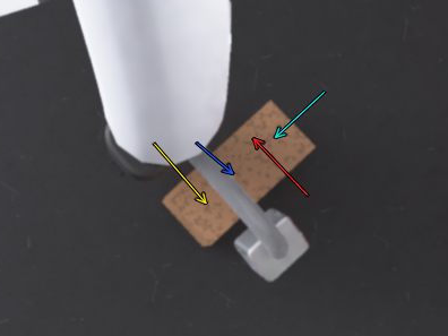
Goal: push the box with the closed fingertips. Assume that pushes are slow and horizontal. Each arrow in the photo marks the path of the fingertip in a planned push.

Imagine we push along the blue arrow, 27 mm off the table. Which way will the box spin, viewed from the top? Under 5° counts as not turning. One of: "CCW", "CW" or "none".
none
